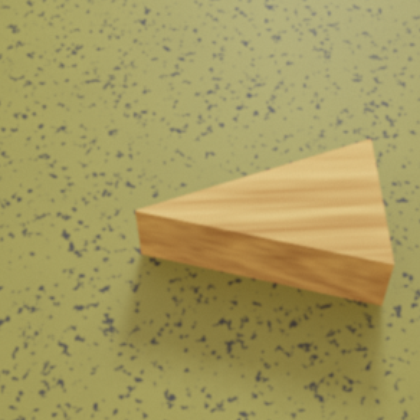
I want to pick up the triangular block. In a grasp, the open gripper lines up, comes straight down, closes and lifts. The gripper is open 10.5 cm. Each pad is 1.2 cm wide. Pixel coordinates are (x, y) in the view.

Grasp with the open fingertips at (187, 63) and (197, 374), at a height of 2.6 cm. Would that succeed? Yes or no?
No
